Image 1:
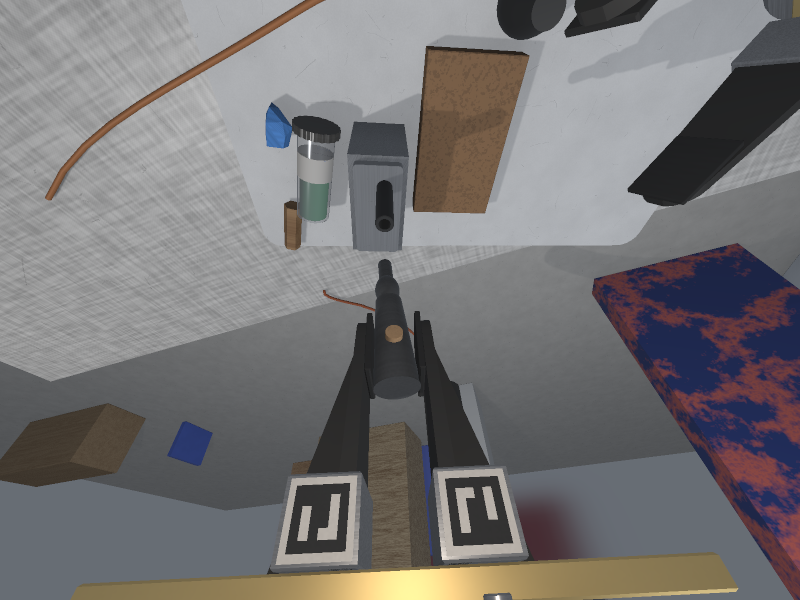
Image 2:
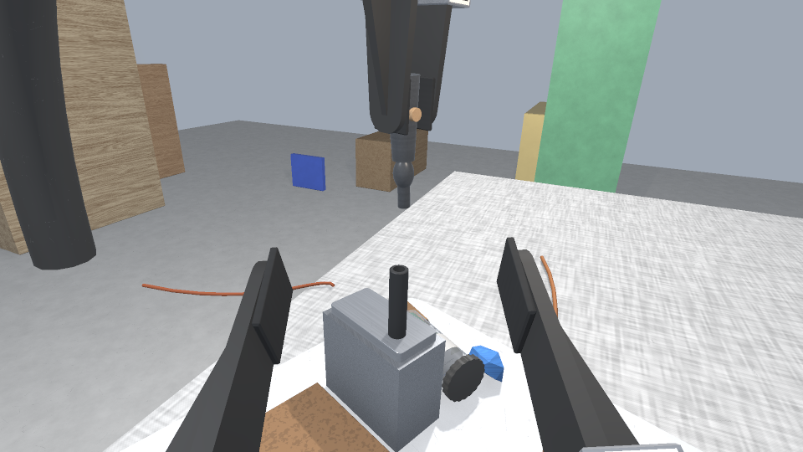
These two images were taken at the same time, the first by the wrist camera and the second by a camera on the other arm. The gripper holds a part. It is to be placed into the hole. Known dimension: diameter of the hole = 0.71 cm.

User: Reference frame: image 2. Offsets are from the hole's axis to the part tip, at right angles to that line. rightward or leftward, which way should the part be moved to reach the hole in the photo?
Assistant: leftward
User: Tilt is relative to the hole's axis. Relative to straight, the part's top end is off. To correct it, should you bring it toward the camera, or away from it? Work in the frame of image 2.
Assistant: away
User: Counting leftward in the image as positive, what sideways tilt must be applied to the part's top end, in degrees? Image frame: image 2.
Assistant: -2°
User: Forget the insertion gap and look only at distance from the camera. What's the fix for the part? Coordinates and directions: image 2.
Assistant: Move it away from the camera.
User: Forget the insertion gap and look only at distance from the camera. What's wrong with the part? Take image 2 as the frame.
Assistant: Too close to the camera.
